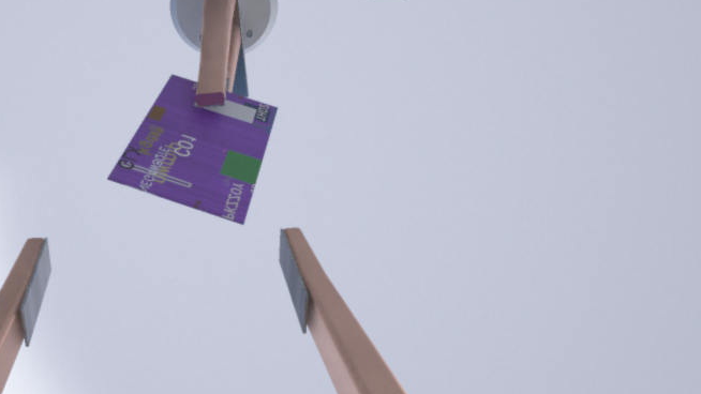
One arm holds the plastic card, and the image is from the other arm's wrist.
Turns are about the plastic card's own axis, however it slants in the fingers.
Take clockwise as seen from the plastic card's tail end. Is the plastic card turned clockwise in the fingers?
No
